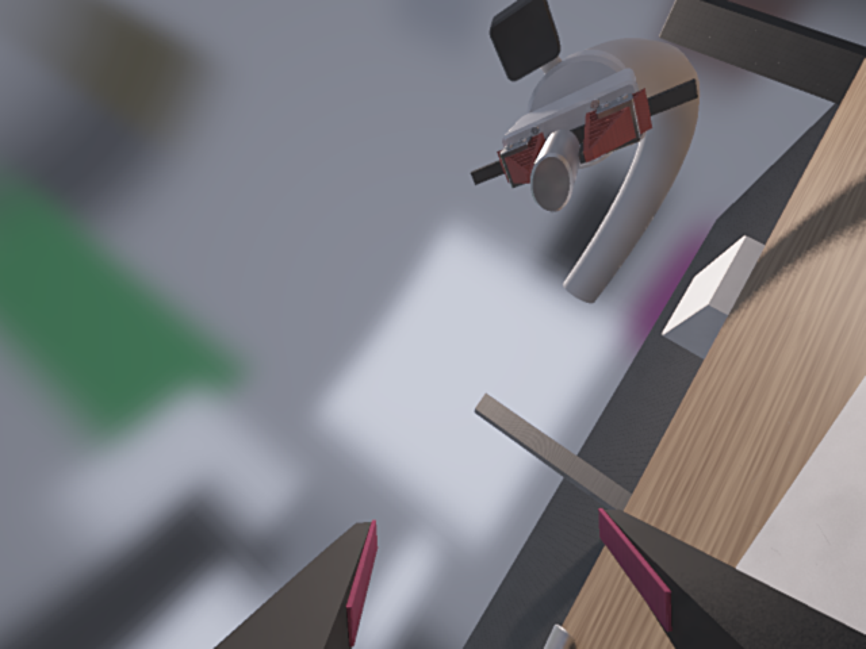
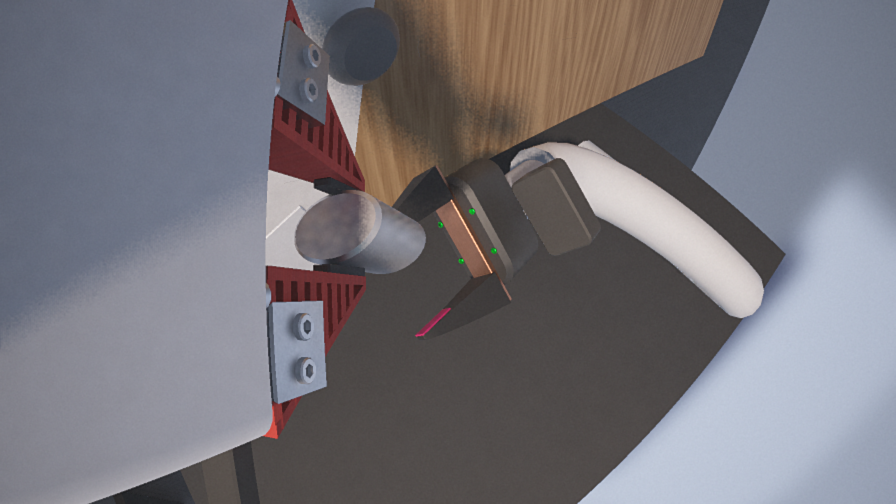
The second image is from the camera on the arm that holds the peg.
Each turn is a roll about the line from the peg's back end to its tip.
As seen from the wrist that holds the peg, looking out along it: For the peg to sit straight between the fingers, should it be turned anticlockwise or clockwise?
clockwise
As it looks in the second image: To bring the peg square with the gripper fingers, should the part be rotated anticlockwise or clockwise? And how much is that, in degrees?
15.6 deg clockwise
